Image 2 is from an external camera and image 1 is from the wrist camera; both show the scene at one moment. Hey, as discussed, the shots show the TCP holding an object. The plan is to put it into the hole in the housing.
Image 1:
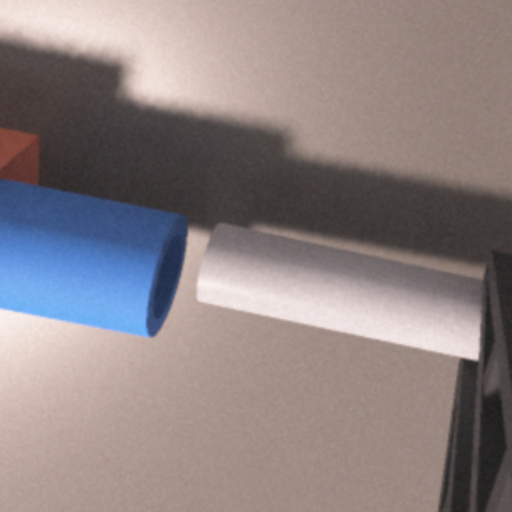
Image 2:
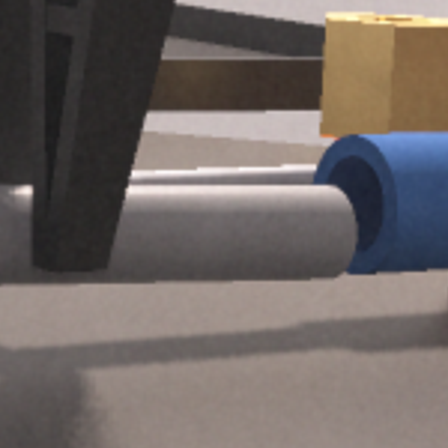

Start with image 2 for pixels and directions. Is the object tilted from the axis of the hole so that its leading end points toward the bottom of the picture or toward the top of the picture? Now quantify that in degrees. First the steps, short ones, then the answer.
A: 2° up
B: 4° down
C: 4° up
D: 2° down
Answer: Leading end at (327, 232)
30 mm back along its center line: (120, 234)
If it were straight, that would be at (119, 242)
The difference has a component of 8.4 px toward the top of the picture
At about 8.74 px/mm, that's 8.4 / 8.74 = 1.0 mm
Its tail end leans asin(1.0 / 30) = 2° that way, so its leading end points toward the bottom of the picture
So: D

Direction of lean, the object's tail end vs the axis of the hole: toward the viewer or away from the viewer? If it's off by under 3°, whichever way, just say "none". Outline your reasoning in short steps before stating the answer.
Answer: If it were straight, the object would be seen about 53° from end-on
It's seen about 52° from end-on
Its tail end leans 53 - 52 = 1° toward the viewer, so its leading end points away from the viewer
So: none

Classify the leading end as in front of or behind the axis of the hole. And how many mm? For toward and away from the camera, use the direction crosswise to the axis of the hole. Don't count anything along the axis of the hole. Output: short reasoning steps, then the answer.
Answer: Image 2: leading end at (327, 232), hole at (353, 204)
Image 1: leading end at (210, 261), hole at (168, 275)
Let g be the gap along the axis, d the offset away from image 2's camera, and s the offset downward in image 2
s ≈ 3.2 mm
In image 2 it looks 3.2 mm out along the axis: 0.79 g + 0.62 d = 3.2
In image 1 it looks -3.0 mm across the axis (down is positive): 0.7 d - 0.71 s = -3.0
Solving: g = 4.9 mm, d = -1.0 mm
So: 1.0 mm in front
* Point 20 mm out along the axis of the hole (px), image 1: (310, 303)
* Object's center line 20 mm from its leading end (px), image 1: (348, 291)
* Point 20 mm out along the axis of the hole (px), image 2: (219, 210)
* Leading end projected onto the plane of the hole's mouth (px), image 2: (359, 231)
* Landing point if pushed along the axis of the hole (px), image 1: (176, 254)

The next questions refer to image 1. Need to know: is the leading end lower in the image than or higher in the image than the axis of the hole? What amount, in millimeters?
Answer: 3.0 mm higher
